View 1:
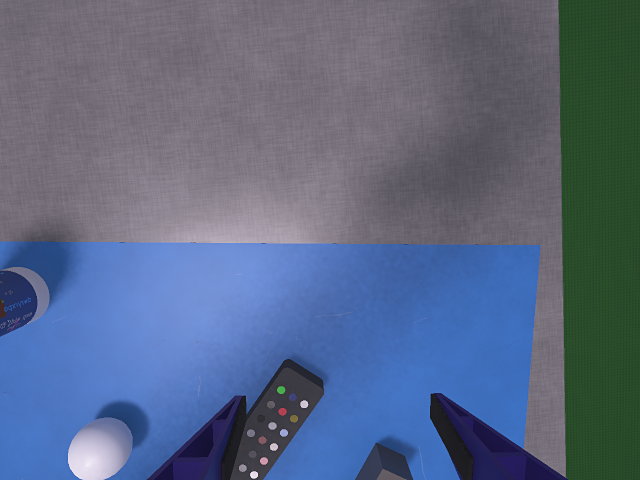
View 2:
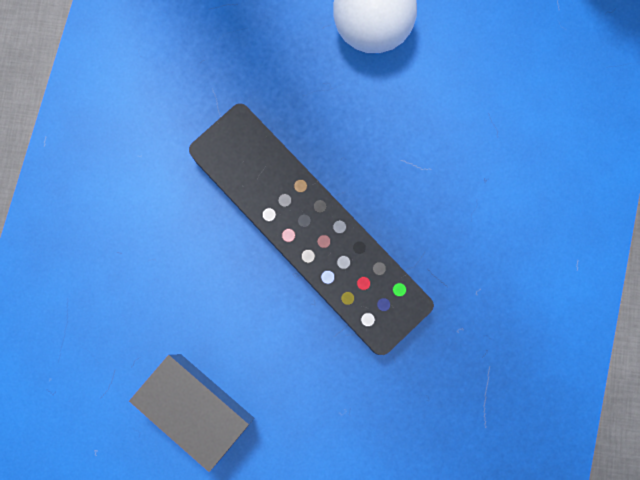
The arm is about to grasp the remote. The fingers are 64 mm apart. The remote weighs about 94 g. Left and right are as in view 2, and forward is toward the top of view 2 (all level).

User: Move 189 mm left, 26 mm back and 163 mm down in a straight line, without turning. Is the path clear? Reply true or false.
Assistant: true
